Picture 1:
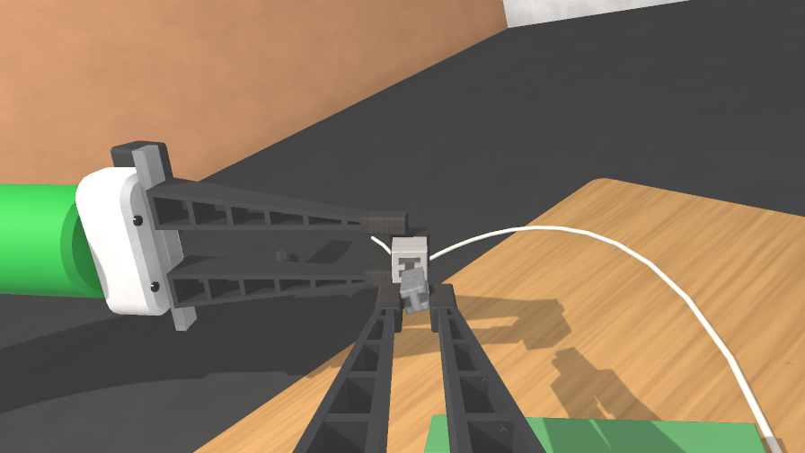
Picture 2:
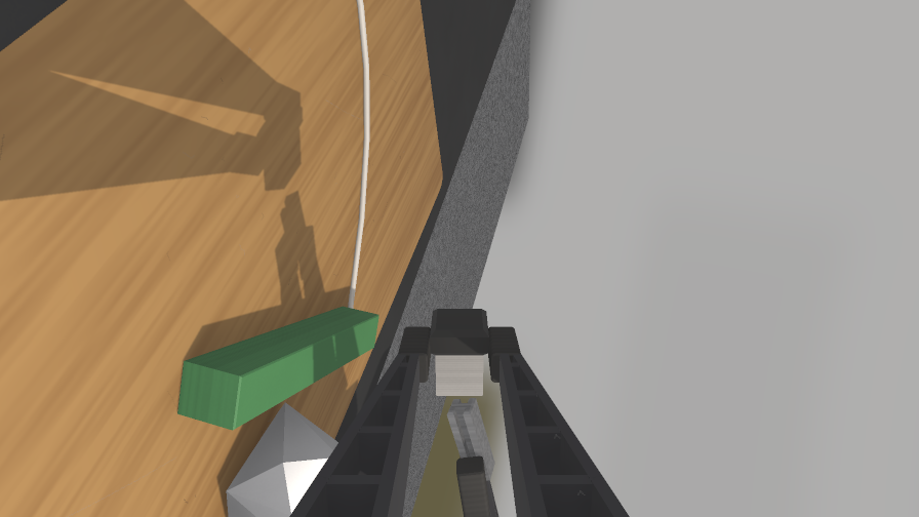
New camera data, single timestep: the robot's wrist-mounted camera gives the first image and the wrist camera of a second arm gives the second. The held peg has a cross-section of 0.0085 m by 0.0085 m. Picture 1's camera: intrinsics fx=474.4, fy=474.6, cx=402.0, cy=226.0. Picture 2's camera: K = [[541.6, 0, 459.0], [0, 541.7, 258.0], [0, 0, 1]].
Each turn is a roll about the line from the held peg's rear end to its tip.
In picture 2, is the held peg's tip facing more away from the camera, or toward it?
toward
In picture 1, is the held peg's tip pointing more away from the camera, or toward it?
away
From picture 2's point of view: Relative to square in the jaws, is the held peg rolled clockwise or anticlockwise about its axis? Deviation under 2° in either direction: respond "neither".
clockwise
